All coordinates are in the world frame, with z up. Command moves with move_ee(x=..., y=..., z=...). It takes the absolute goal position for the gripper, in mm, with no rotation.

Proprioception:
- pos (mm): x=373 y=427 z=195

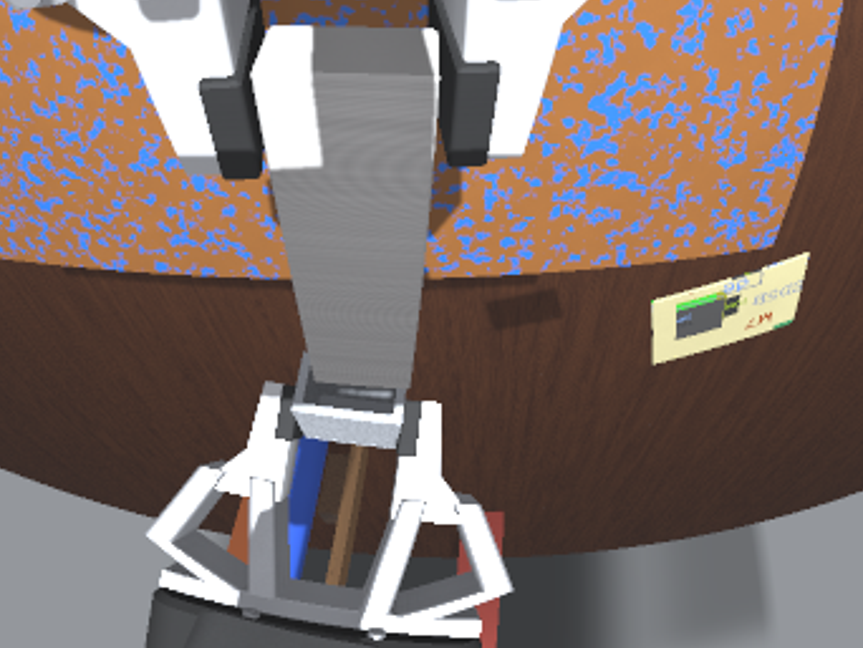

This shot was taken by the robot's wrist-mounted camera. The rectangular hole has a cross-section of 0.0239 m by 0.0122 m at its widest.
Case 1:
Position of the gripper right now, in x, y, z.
x=373 y=427 z=195
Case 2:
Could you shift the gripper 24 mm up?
move_ee(x=373, y=427, z=219)
